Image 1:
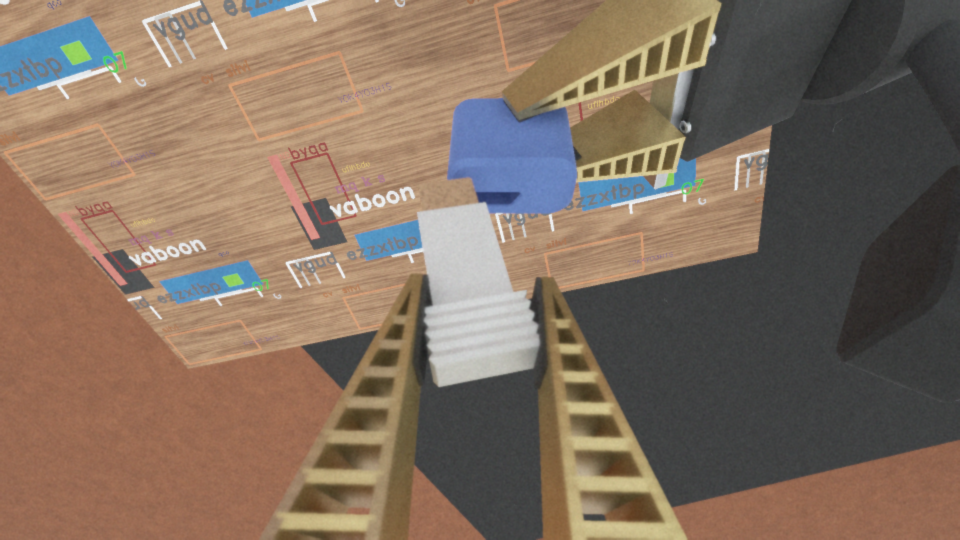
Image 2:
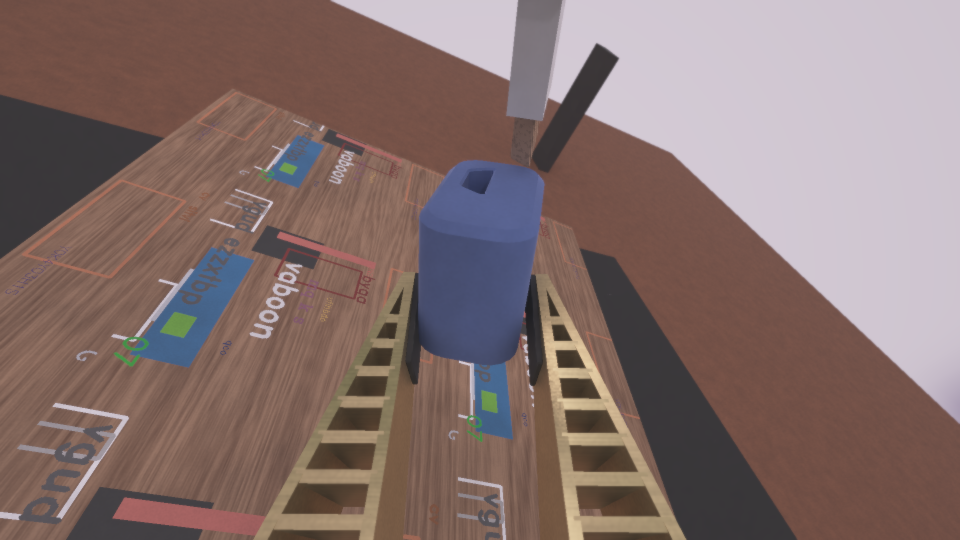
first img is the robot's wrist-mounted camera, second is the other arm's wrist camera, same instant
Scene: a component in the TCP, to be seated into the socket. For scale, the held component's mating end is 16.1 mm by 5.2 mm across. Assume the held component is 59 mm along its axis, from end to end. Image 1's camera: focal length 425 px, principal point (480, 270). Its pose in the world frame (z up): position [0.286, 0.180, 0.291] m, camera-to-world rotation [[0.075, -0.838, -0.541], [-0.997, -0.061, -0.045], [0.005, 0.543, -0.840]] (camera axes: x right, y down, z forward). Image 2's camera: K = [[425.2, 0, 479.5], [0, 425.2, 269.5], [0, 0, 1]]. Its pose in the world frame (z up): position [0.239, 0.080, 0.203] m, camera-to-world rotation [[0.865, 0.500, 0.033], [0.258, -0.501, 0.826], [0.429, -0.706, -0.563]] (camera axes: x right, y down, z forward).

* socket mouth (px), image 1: (494, 199)
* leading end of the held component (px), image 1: (445, 186)
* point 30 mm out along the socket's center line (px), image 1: (494, 275)
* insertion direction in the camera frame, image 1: [0.02, -0.81, 0.59]
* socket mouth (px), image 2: (477, 178)
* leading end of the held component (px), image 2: (523, 149)
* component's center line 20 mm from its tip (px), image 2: (534, 67)
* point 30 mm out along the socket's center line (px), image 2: (490, 28)
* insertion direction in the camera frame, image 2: [-0.09, 0.84, 0.54]
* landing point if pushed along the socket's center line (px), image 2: (521, 163)
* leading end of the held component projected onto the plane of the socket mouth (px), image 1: (445, 178)
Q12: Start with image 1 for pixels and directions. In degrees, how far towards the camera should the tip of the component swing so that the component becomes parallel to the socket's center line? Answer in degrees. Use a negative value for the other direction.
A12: 1.4
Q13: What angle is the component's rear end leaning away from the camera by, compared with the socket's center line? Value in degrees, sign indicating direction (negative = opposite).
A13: -1.4
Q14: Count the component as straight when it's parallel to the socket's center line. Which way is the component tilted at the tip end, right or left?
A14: Left
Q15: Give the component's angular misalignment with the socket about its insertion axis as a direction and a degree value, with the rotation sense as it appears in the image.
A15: clockwise 1.8 deg
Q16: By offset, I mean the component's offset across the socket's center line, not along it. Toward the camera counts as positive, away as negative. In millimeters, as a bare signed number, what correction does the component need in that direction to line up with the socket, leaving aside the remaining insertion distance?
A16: -7.6
